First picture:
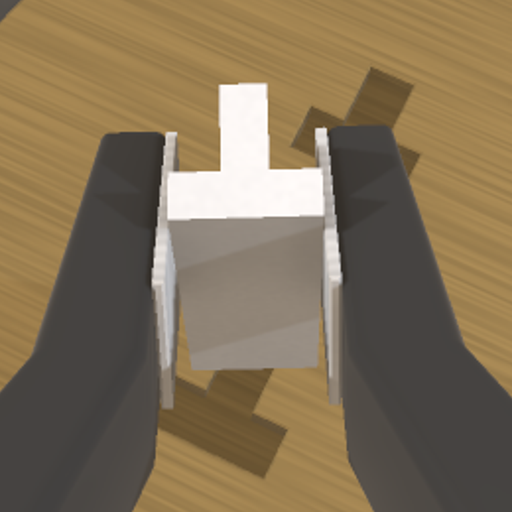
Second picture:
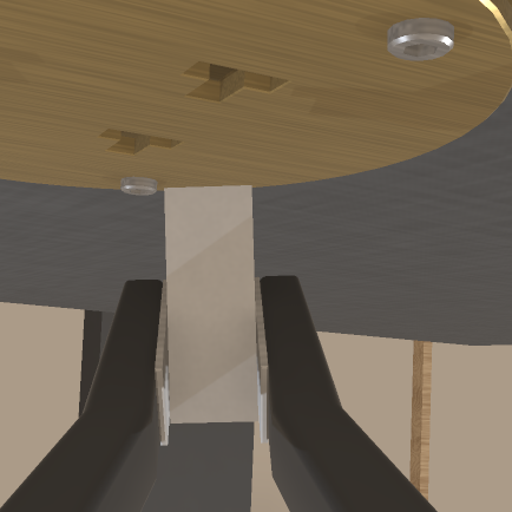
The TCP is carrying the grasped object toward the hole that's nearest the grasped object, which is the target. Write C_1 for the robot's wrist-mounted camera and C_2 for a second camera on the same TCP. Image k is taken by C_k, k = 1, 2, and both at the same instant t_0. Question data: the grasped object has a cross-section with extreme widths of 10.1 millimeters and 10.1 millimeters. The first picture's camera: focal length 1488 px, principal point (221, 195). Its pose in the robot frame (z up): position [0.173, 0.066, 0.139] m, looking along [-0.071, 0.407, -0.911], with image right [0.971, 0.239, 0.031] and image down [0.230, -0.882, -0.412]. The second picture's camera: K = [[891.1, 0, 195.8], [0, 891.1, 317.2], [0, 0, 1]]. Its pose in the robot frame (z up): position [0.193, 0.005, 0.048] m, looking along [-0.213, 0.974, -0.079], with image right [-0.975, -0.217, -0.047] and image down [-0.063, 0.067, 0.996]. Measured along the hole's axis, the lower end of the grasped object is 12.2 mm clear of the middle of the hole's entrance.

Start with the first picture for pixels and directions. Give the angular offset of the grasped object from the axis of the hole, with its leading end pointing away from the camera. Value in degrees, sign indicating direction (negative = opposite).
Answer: -2.6
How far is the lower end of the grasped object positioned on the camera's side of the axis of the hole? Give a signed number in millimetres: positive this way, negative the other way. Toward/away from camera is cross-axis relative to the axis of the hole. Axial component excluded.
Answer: -3.3
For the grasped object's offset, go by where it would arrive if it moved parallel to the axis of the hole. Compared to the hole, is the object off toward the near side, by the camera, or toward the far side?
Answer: Toward the far side, 3.3 mm.
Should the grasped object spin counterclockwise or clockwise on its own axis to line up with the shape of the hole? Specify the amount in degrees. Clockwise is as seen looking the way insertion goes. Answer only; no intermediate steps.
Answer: clockwise, 26.5°
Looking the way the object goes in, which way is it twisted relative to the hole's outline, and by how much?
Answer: Counterclockwise, 26.5°
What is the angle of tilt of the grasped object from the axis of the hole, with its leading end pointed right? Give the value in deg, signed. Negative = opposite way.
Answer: 4.5
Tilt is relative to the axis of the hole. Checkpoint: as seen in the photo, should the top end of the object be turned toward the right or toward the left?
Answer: right
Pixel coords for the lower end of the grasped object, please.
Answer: (253, 311)
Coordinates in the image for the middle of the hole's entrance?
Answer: (233, 392)
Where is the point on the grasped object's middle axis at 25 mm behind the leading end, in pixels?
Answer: (245, 163)
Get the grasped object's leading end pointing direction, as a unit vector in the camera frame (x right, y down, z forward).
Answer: [0.04, 0.46, 0.89]
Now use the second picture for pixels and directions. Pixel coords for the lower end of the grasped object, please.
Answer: (208, 193)
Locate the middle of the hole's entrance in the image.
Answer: (223, 86)
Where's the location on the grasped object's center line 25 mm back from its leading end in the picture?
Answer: (214, 401)
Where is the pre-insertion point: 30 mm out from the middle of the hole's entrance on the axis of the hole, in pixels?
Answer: (211, 340)
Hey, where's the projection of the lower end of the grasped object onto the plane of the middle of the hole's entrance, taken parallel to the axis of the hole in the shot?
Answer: (213, 95)
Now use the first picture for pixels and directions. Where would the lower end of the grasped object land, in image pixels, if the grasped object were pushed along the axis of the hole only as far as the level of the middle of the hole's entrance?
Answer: (246, 357)
